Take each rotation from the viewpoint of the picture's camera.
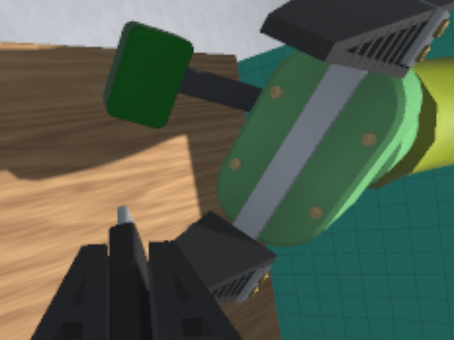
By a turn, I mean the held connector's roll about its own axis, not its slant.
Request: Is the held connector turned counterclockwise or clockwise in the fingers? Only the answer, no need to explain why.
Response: counterclockwise
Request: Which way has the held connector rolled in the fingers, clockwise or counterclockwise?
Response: counterclockwise
